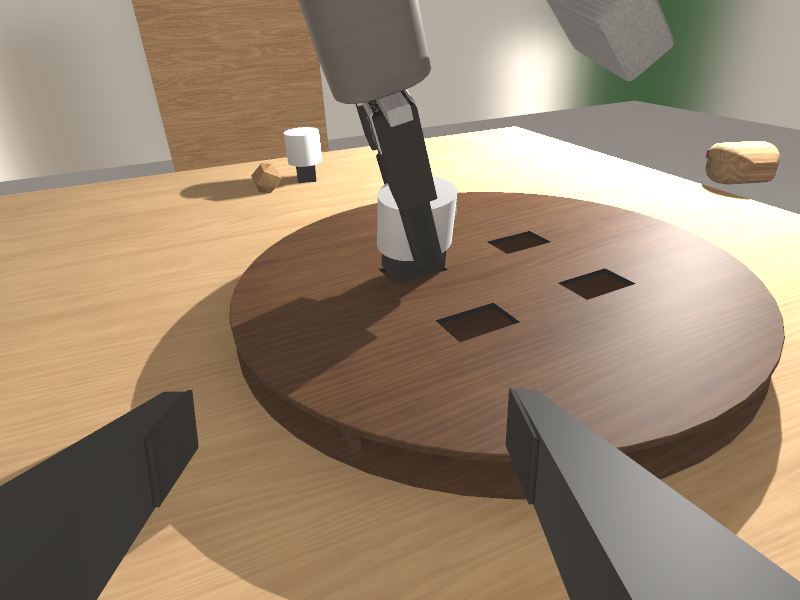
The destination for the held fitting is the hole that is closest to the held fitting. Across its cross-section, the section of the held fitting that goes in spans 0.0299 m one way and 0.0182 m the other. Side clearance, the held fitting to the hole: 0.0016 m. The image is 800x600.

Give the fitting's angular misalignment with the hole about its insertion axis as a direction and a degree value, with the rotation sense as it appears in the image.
anticlockwise 5.6 deg
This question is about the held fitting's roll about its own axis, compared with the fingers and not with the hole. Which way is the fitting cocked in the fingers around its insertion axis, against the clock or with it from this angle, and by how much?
Against the clock, 18.7°
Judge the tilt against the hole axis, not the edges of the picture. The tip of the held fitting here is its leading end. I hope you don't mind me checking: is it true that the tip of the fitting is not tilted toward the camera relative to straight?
Yes
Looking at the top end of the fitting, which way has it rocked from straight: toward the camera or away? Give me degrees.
Toward the camera, 10.7°
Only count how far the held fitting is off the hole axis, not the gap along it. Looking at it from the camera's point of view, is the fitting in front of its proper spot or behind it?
front
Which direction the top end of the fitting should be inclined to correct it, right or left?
It should be inclined to the left.
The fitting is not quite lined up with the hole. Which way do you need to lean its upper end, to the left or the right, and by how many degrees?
To the left, 4.6°
